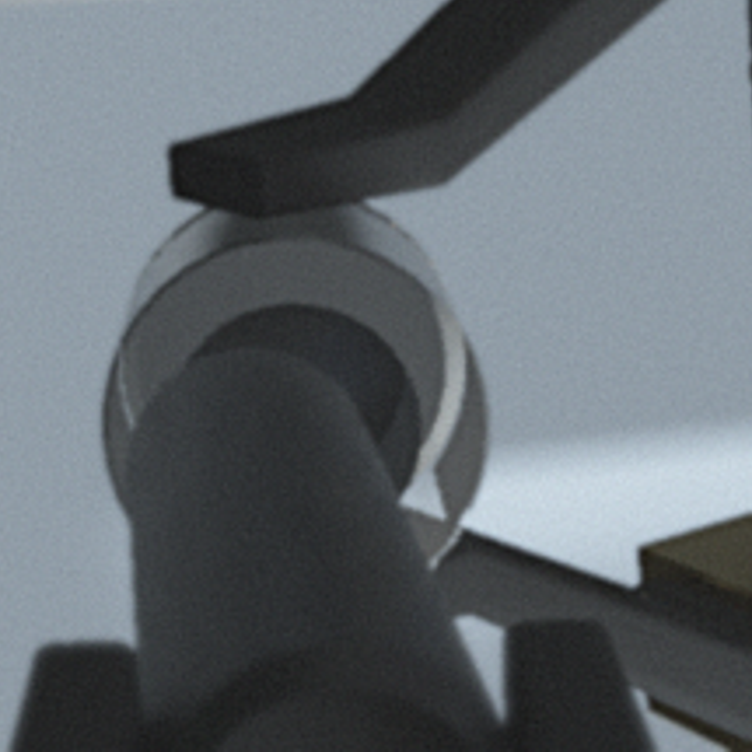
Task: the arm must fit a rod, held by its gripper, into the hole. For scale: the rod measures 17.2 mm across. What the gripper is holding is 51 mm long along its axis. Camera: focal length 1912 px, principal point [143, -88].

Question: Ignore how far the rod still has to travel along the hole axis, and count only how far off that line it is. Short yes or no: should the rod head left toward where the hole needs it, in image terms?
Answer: No
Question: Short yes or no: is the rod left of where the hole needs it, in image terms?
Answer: Yes
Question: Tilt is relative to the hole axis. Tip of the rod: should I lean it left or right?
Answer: Right.
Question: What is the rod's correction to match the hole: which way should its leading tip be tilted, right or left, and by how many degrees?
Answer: Right, 5 degrees
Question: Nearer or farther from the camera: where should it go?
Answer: farther
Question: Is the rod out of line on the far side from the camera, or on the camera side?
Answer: On the camera side, 0.8 mm.
